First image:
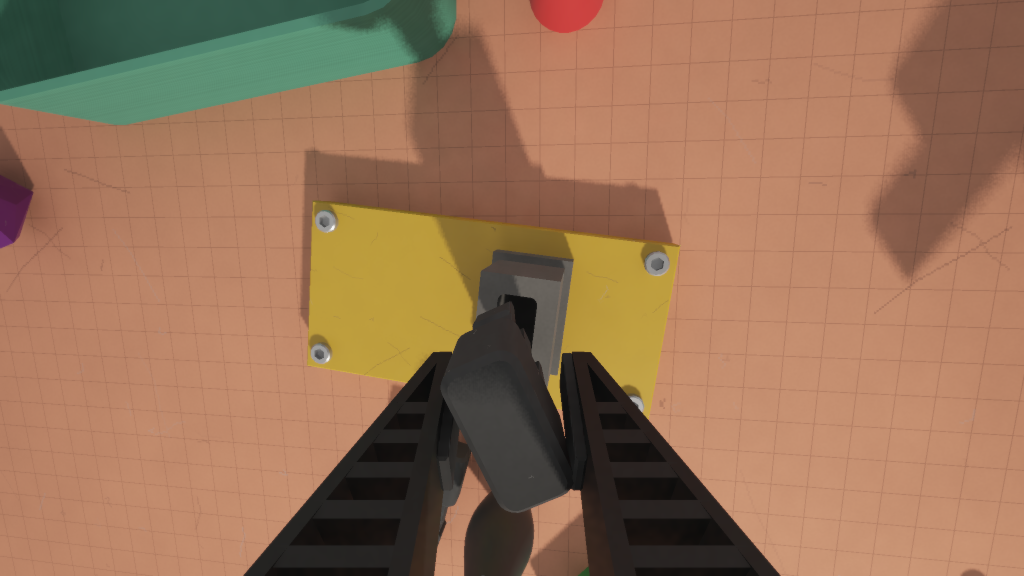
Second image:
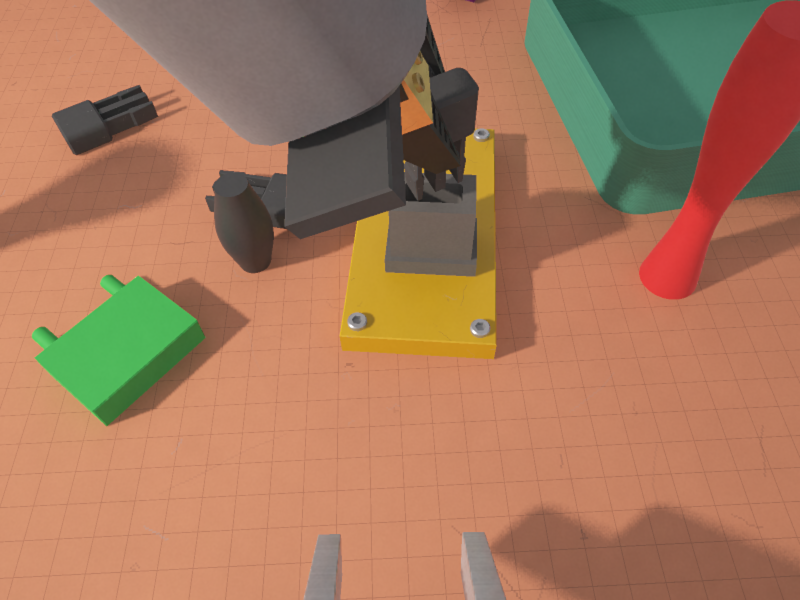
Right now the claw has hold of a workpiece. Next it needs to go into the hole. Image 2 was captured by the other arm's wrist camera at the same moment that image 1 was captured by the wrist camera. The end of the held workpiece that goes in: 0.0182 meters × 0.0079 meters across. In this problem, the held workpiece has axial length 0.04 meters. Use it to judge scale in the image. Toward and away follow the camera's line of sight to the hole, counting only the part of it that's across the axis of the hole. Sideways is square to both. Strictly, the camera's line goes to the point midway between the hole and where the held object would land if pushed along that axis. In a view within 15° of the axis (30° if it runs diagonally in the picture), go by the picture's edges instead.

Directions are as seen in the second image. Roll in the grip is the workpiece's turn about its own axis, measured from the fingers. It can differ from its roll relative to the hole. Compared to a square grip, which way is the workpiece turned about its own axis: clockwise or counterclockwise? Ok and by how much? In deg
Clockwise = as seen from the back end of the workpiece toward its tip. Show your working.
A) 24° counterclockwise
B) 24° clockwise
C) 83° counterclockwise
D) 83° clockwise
Across its tip, its midline runs from [411, 191] to [456, 172]
Square in the fingers, that would run from [409, 183] to [459, 180]
So it's rolled about 24° counterclockwise
Answer: A
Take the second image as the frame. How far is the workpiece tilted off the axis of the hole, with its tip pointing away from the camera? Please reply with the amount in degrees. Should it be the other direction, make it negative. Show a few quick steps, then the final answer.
Tip at [434, 182]
30 mm back along its center line: [435, 117]
If it were straight, that would be at [437, 105]
The difference has a component of 10.5 px closer to the camera
At about 2.3 px/mm, that's 10.5 / 2.3 = 4.6 mm
Its back end leans asin(4.6 / 30) = 9° that way, so its tip points farther from the camera
Answer: 9
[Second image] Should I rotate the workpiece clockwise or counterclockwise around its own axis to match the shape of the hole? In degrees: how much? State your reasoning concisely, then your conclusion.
Across its tip, its midline runs from [411, 191] to [456, 172]
Matched to the hole, that would run from [409, 181] to [460, 183]
So it's rolled about 31° counterclockwise
Answer: clockwise, 31°
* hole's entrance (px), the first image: [513, 337]
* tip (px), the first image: [509, 342]
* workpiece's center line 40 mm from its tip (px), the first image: [508, 437]
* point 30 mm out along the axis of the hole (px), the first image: [485, 388]
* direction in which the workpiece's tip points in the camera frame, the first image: [0.00, -0.19, 0.98]
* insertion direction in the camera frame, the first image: [0.15, -0.16, 0.97]
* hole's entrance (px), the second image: [433, 192]
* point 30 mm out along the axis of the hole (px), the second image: [435, 118]
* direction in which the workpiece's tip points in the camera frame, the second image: [0.04, 0.44, 0.90]
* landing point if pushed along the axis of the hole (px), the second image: [434, 192]
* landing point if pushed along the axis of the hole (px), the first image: [513, 336]
